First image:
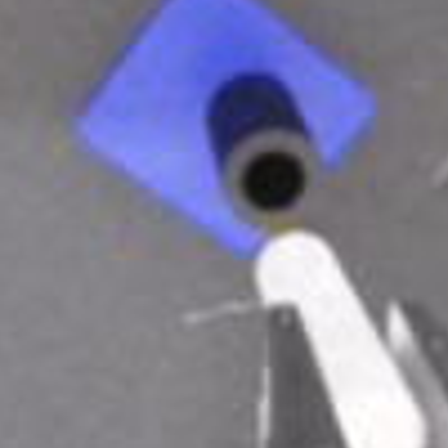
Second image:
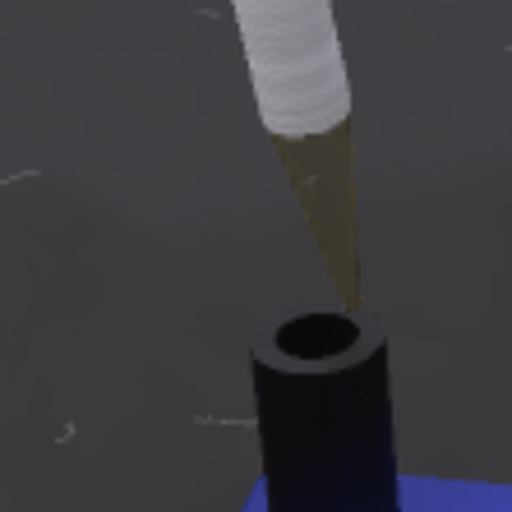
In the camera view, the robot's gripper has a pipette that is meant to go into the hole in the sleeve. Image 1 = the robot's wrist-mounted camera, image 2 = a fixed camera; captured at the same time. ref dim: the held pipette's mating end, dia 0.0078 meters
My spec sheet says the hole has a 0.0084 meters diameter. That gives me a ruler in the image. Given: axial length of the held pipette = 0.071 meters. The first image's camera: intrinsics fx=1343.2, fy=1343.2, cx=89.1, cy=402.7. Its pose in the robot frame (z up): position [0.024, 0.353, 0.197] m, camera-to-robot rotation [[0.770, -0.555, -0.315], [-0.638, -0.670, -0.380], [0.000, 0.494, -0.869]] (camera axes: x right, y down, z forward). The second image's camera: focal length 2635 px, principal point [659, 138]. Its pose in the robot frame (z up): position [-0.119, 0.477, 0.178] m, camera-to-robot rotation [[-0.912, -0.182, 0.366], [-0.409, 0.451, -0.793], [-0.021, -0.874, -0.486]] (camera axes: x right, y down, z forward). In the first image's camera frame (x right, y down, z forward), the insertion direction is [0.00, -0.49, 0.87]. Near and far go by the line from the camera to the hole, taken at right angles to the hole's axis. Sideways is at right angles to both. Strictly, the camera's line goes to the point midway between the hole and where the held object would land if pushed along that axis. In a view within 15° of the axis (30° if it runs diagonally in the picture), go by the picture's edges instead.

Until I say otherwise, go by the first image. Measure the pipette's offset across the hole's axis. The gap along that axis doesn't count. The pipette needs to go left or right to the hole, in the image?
Right

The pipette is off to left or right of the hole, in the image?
Left
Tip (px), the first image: [270, 217]
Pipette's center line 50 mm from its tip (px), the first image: [333, 354]
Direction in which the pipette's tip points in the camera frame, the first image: [0.01, -0.38, 0.92]
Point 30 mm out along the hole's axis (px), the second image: [290, 68]
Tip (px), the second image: [353, 309]
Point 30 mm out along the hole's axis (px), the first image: [306, 279]
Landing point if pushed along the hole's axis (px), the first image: [269, 210]
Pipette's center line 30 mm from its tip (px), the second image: [293, 52]

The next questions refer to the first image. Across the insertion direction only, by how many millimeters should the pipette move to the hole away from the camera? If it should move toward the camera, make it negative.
-4 mm

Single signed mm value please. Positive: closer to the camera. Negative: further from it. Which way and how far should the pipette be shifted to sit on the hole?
4
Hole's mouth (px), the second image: [317, 335]
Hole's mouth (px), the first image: [273, 181]

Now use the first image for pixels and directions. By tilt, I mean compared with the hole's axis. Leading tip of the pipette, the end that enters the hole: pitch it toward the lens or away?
Toward the lens
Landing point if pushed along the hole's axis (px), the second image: [355, 327]
